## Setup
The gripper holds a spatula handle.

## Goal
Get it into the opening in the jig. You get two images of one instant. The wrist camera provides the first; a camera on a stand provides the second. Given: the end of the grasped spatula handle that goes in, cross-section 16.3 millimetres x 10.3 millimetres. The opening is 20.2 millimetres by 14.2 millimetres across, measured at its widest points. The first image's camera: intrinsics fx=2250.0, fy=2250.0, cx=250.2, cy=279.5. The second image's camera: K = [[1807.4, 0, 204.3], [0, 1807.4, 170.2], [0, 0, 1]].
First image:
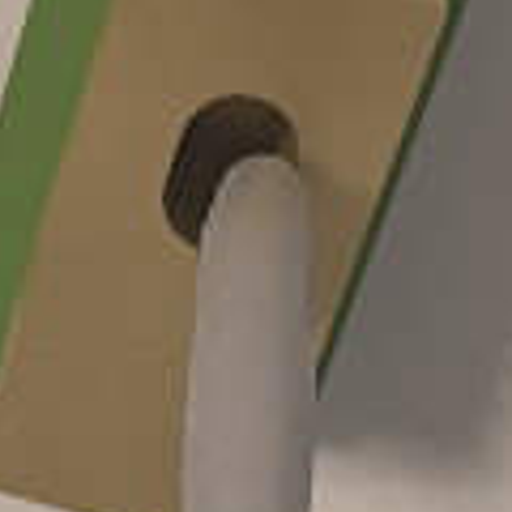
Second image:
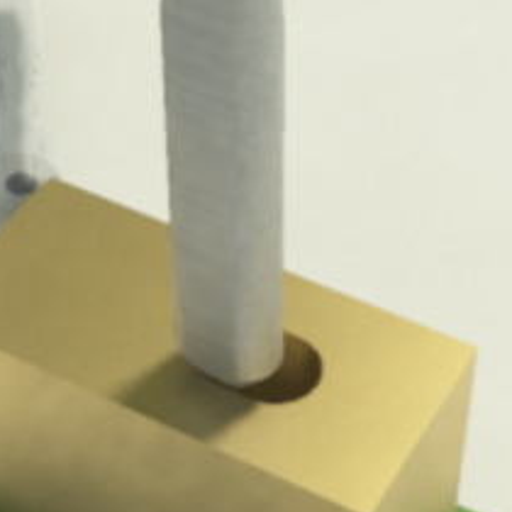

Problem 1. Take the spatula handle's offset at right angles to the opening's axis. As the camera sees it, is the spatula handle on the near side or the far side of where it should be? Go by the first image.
the far side

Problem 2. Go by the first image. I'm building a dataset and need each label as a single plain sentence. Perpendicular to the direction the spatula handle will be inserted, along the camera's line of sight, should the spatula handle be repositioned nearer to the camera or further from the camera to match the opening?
It should be repositioned nearer to the camera.

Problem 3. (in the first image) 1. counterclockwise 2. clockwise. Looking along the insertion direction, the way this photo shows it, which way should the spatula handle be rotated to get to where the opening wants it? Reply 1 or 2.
1

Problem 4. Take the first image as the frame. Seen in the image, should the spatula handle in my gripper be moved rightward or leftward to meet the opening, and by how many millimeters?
Leftward, 2.8 mm

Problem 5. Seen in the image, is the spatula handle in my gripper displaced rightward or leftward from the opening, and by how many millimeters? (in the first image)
Rightward, 2.8 mm

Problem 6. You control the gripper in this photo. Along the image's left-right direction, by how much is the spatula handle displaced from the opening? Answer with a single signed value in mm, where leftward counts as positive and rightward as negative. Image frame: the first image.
-2.8 mm
